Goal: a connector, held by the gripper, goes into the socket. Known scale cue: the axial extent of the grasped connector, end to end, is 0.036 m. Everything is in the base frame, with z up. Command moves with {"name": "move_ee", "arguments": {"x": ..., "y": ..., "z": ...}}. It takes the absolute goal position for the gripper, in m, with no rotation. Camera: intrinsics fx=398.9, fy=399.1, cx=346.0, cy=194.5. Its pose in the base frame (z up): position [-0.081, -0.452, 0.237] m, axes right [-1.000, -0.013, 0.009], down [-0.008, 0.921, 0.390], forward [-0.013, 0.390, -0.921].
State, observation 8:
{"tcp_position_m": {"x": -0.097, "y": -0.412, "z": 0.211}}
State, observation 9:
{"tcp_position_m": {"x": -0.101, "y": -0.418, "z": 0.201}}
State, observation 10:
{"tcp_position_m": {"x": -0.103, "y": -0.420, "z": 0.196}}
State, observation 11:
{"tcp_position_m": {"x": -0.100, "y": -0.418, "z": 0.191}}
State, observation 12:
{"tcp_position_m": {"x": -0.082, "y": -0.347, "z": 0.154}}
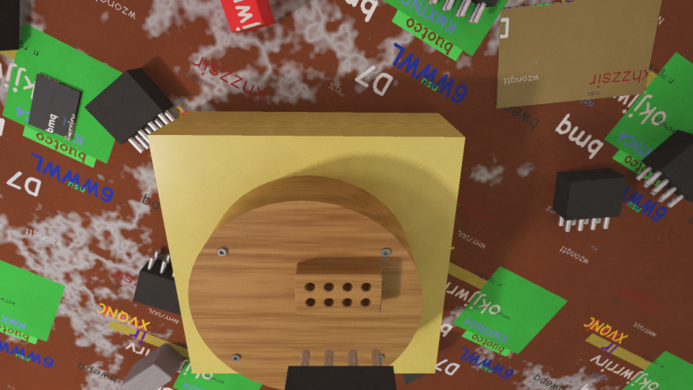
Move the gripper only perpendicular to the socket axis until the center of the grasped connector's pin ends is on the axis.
{"name": "move_ee", "arguments": {"x": -0.081, "y": -0.347, "z": 0.154}}
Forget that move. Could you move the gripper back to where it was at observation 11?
{"name": "move_ee", "arguments": {"x": -0.100, "y": -0.418, "z": 0.191}}
